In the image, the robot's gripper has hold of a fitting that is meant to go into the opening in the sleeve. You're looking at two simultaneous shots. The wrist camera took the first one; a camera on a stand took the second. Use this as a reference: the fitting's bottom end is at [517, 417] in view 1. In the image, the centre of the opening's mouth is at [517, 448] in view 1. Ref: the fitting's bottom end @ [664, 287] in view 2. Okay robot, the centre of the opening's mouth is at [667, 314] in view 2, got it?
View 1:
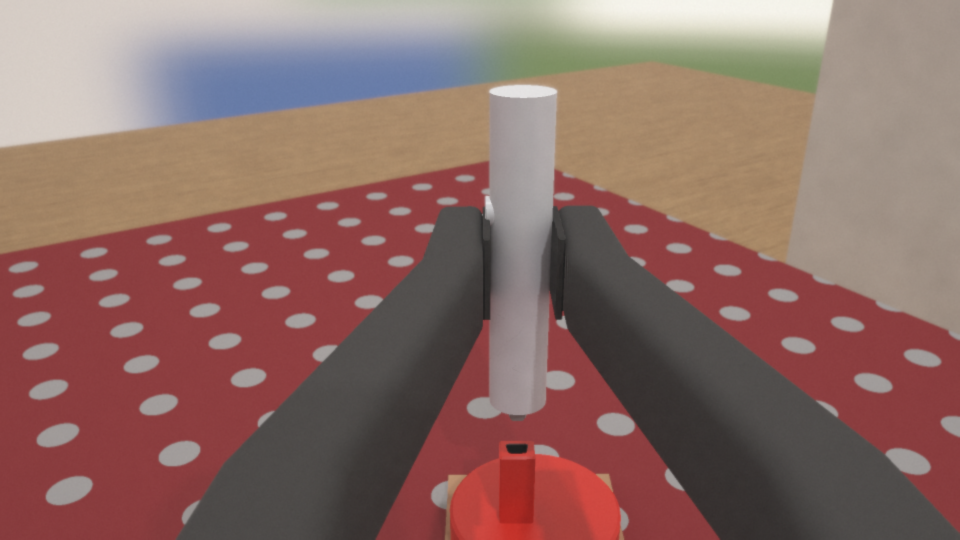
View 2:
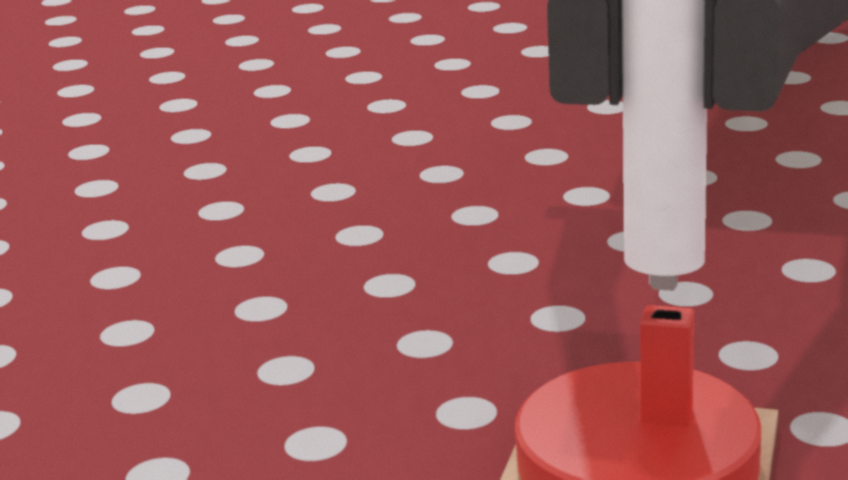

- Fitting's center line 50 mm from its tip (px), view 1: [521, 205]
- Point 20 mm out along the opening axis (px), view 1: [518, 372]
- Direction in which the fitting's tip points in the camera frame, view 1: [0.01, 0.91, 0.42]
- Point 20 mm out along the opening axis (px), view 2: [667, 199]
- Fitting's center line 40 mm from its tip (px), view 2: [665, 41]
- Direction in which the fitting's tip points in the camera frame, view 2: [0.06, 0.91, 0.42]
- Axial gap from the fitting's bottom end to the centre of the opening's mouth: 6.3 mm
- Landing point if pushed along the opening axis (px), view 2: [664, 322]
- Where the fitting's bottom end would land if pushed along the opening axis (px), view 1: [516, 440]
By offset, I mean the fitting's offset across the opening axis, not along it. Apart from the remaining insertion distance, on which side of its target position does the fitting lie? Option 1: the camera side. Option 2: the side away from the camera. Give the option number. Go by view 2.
1
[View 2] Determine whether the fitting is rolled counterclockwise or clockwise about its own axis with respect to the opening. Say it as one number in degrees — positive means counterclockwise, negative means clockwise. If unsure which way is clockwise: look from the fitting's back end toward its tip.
0
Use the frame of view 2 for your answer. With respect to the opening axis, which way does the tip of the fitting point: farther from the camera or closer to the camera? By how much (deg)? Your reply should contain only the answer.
0 degrees
